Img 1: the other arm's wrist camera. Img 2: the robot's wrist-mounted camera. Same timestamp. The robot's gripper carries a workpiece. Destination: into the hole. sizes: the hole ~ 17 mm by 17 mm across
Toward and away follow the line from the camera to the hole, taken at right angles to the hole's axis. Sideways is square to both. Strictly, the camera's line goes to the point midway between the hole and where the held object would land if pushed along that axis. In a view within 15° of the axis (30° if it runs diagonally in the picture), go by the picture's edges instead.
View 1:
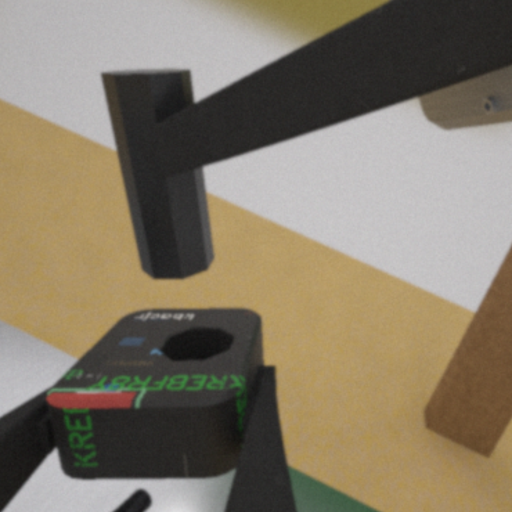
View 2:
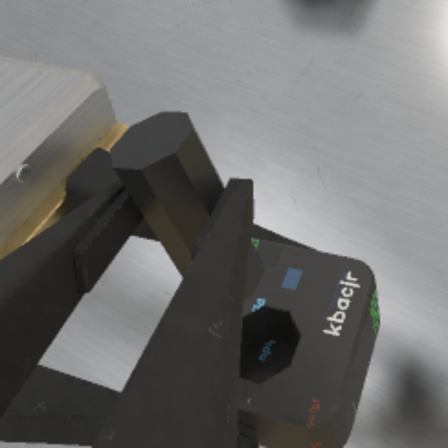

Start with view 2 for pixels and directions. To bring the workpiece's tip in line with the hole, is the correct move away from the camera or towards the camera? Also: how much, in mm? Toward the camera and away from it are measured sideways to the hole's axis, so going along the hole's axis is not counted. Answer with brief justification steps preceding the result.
View 2: leading end at [230, 277], hole at [261, 341]
View 1: leading end at [179, 263], hole at [198, 342]
Let g be the gap along the axis, d the offset away from view 2's camera, and s the offset to the right in view 2
s ≈ -1.9 mm
In view 2 it looks 14.5 mm out along the axis: 0.52 g + 0.85 d + 0.01 s = 14.5
In view 1 it looks 18.1 mm out along the axis: 0.89 g - 0.19 d + 0.41 s = 18.1
Solving: g = 22.0 mm, d = 3.6 mm
Answer: 3.6 mm towards
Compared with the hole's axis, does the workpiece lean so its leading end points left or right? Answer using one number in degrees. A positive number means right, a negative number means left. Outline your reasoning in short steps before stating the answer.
Leading end at [230, 277]
30 mm back along its center line: [175, 180]
If it were straight, that would be at [197, 183]
The difference has a component of 20.3 px left
At about 5.62 px/mm, that's 20.3 / 5.62 = 3.6 mm
Its back end leans asin(3.6 / 30) = 7° that way, so its leading end points right
Answer: 7
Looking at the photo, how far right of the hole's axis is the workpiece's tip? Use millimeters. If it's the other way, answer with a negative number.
-1.9
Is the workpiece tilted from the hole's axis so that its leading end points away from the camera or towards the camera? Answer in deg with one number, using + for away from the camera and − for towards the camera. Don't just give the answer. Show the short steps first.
If it were straight, the workpiece would be seen about 37° from end-on
It's seen about 44° from end-on
Its back end leans 44 - 37 = 7° away from the camera, so its leading end points towards the camera
Answer: -7
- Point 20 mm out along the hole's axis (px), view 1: [190, 266]
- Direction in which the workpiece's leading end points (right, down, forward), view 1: [0.01, 0.90, 0.43]
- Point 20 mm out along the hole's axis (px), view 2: [245, 292]
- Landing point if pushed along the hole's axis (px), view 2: [249, 332]
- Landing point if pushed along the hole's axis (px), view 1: [188, 350]
